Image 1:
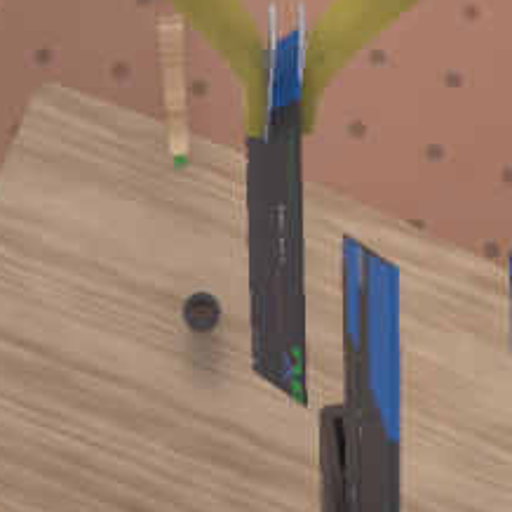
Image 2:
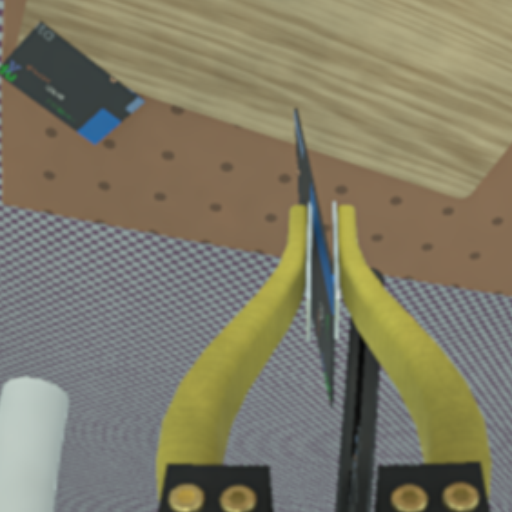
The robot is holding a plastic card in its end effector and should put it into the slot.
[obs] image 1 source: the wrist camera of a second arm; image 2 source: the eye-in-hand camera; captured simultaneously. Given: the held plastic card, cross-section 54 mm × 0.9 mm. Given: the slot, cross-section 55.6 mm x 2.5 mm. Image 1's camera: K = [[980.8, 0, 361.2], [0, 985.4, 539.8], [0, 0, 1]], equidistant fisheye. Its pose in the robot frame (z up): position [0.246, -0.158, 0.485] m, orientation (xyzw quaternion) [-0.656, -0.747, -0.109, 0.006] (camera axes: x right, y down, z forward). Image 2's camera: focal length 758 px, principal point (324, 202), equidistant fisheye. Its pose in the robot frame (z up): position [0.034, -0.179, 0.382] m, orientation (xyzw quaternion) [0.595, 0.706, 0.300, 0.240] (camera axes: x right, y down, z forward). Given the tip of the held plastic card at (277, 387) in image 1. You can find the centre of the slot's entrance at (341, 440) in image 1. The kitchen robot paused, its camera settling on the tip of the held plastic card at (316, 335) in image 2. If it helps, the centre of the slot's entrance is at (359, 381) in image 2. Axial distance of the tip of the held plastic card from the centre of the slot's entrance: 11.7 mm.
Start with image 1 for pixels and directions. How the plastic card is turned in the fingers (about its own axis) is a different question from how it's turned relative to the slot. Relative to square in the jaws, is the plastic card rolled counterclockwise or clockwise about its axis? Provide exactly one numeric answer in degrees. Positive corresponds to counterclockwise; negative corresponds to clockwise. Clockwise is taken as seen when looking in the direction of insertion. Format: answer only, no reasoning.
10
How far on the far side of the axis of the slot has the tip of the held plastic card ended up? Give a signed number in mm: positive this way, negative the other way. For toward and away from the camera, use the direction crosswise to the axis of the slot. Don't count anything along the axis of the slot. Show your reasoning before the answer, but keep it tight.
Image 1: tip at (277, 387), slot at (341, 440)
Image 2: tip at (316, 335), slot at (359, 381)
Let g be the gap along the axis, d the offset away from image 1's camera, and s the offset to the right in image 1
s ≈ -15.8 mm
In image 1 it looks 13.9 mm out along the axis: 0.97 g + 0.23 d + 0.01 s = 13.9
In image 2 it looks 14.0 mm out along the axis: 0.36 g + 0.93 d + 0.04 s = 14.0
Solving: g = 11.8 mm, d = 11.1 mm
So: 11.1
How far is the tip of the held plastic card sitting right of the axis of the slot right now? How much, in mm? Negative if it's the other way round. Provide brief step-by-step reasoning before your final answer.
Tip at (277, 387), slot at (341, 440)
Gap along the axis ≈ 11.7 mm
Pushed straight in, it lands at (278, 432)
Its miss has a component of 62.7 px left
Scale that way ≈ 3.96 px/mm
Offset = 62.7 / 3.96 = 15.8 mm
So: -15.8
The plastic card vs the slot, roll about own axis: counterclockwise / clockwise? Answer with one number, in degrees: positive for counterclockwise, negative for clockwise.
15
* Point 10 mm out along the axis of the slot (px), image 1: (340, 400)
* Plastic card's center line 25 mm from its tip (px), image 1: (274, 289)
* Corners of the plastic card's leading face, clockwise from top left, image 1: (253, 372), (256, 371), (305, 405), (302, 405)
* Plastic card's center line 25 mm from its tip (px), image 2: (316, 302)
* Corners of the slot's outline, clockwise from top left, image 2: (361, 310), (367, 310), (358, 457), (350, 456)
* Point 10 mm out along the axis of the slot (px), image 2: (361, 370)
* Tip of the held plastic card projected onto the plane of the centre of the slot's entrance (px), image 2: (317, 348)
